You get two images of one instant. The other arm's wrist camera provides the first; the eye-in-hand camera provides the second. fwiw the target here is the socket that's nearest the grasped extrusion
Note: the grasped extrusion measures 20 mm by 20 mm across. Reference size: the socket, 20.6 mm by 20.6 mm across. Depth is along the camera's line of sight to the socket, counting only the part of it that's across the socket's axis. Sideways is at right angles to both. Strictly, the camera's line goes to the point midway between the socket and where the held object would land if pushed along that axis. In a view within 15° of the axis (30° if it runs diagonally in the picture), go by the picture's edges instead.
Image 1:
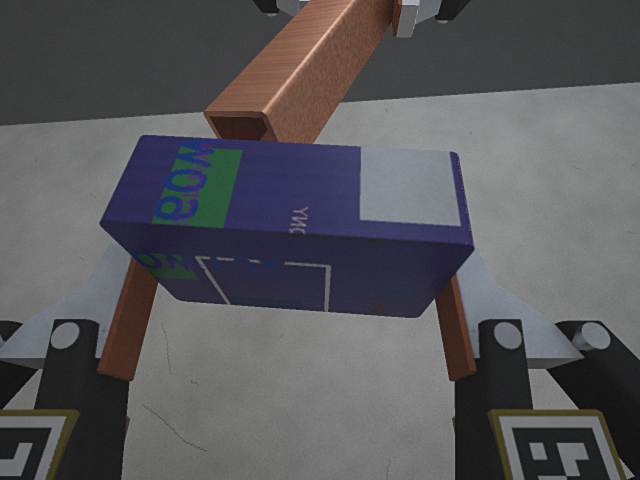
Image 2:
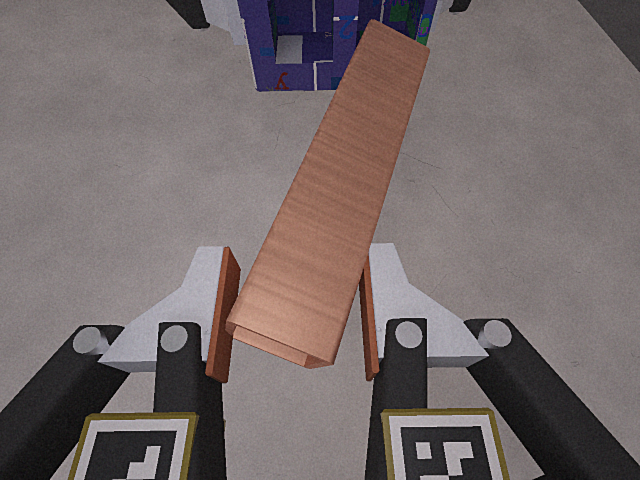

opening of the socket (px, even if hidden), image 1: [229, 185]
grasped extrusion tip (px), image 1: [249, 145]
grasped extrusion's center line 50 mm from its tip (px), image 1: [326, 47]
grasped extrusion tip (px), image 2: [386, 62]
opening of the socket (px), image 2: [387, 31]
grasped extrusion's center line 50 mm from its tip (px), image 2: [338, 183]
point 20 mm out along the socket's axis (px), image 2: [395, 68]
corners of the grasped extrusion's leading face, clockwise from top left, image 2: [370, 17], [432, 49], [399, 100], [347, 73]
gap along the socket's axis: 14.7 mm
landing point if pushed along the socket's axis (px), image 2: [381, 36]
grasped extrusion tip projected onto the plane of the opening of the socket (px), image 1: [237, 190]
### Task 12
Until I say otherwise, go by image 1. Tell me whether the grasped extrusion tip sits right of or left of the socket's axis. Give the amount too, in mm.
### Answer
right, 2.1 mm
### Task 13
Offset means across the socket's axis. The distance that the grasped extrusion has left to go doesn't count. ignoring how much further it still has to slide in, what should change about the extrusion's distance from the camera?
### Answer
make it closer
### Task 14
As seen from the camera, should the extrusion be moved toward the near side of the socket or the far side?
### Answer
near
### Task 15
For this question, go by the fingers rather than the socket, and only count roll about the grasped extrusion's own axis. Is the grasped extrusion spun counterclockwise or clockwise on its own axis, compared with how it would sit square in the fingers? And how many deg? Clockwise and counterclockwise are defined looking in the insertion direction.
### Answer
clockwise, 17°
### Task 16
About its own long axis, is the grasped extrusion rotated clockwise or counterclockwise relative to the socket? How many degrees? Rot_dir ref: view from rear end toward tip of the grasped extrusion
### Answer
clockwise, 17°
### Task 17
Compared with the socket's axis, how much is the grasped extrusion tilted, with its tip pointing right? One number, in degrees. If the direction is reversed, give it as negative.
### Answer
-19
